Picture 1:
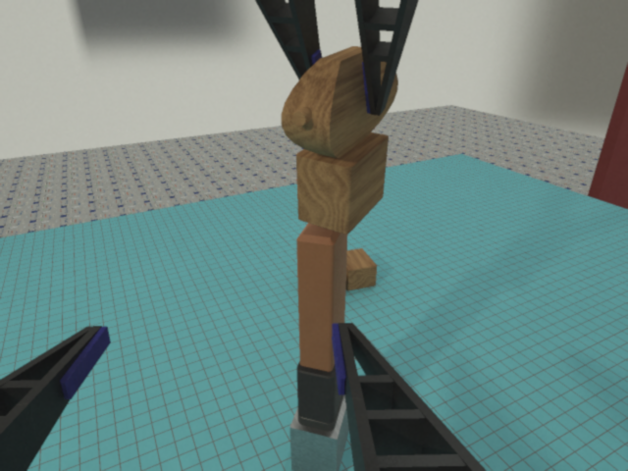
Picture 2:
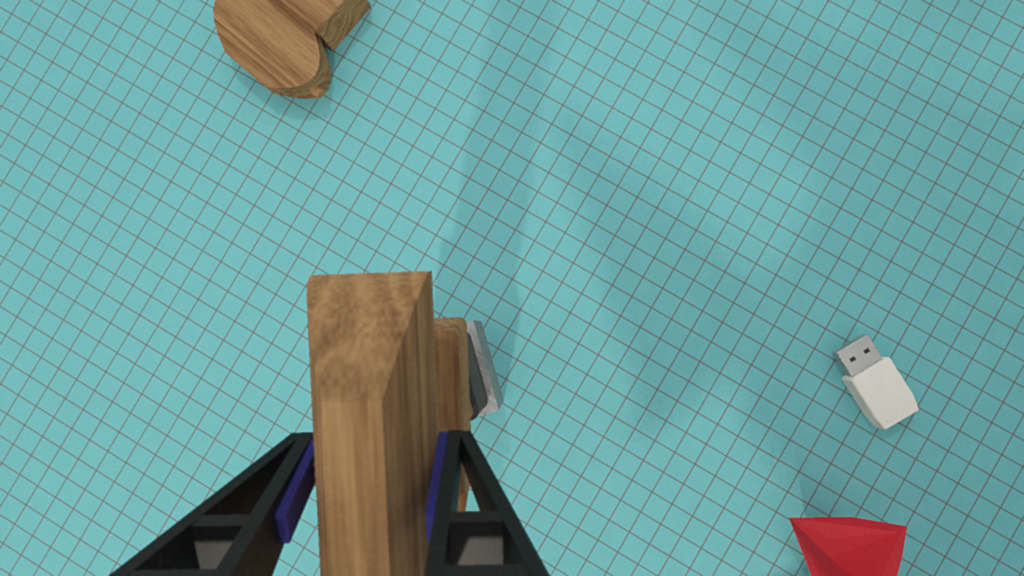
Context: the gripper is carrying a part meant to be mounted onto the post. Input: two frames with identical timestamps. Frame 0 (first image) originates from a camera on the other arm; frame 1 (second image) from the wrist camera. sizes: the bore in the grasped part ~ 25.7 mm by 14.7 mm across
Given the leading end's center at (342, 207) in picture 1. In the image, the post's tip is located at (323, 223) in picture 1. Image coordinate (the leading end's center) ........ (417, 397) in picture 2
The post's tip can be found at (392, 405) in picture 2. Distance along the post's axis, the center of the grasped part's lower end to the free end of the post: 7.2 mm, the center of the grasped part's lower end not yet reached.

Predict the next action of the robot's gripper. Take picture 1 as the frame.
Tilt the part's rear end 7 degrees away from the viewer, pivoting on its leading end. Twist it 14 degrees anticlockwise, as seen from its rear end. Shift the part 7.0 mm to the left and 1.2 mm away from the viewer. Then guide it straight on.

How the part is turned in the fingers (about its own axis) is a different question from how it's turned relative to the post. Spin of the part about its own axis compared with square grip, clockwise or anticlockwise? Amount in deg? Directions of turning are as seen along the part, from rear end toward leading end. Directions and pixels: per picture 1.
Anticlockwise, 2 degrees

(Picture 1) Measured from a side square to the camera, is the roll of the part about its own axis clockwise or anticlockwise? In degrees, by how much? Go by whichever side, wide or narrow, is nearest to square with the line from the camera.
Clockwise, 26 degrees
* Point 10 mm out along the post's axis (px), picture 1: (323, 199)
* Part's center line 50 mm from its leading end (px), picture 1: (346, 67)
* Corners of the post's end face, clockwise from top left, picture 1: (317, 211), (344, 213), (330, 238), (301, 234)
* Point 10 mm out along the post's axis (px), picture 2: (381, 411)
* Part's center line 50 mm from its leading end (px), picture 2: (364, 482)
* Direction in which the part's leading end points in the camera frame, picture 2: [-0.02, -0.05, 1.00]
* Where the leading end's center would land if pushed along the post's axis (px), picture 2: (424, 394)
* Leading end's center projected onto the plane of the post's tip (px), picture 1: (341, 225)

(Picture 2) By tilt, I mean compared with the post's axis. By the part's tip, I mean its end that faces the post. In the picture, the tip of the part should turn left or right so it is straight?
right

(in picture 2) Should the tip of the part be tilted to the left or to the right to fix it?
The tip should be tilted to the right.
